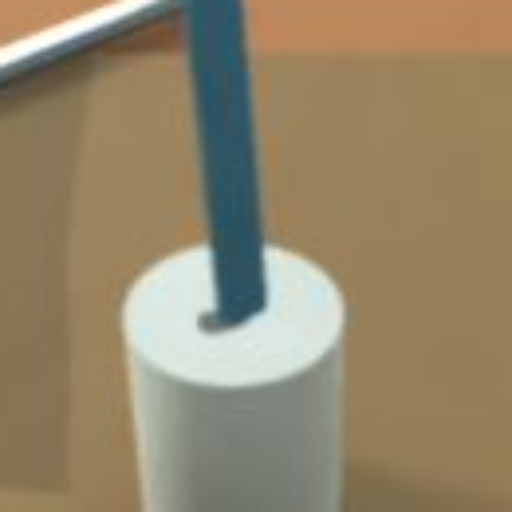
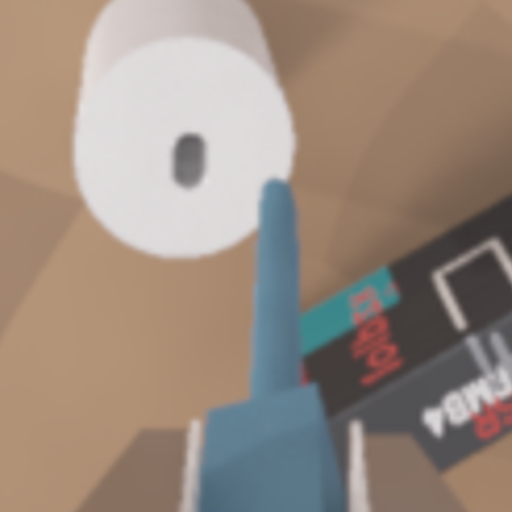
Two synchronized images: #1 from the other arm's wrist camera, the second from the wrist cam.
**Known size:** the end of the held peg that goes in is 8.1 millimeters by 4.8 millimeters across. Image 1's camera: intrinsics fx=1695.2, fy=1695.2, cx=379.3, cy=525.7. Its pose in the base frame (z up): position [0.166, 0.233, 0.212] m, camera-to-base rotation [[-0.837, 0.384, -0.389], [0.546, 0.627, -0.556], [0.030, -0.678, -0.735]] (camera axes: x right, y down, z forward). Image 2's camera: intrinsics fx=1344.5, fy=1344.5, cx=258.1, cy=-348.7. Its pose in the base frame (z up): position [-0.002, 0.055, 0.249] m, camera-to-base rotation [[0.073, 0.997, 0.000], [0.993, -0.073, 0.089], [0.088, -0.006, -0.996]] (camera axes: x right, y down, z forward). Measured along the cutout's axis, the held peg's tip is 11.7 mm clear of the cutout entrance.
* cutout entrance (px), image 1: (223, 318)
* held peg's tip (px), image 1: (242, 311)
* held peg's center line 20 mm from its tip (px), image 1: (230, 187)
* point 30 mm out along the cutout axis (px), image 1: (215, 152)
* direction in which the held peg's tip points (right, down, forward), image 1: [0.03, 0.74, 0.67]
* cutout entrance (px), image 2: (189, 161)
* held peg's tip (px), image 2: (278, 204)
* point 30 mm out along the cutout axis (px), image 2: (198, 246)
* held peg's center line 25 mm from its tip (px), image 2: (277, 285)
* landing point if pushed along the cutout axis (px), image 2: (270, 173)
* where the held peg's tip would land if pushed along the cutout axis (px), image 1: (245, 372)
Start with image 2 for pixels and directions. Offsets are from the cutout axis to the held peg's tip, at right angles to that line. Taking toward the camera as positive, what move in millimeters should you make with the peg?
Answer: 5 mm
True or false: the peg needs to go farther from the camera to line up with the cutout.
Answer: False
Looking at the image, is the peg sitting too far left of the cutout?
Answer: No
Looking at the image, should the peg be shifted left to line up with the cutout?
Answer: Yes
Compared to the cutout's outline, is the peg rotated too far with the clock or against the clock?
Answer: against
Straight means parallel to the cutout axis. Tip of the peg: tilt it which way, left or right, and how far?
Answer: 6° to the left
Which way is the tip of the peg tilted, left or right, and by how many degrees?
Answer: Right, 6 degrees
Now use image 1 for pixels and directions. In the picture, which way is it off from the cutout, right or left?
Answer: right
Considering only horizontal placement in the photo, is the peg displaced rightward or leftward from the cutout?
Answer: It's displaced rightward.
